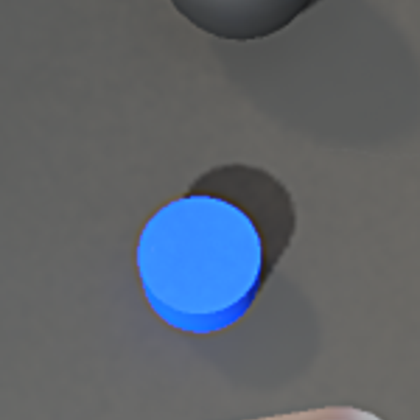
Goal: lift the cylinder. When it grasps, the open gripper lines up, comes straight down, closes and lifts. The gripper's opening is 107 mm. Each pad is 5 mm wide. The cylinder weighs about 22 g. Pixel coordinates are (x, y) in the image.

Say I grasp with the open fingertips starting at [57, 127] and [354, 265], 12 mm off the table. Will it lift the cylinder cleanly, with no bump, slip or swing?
No.
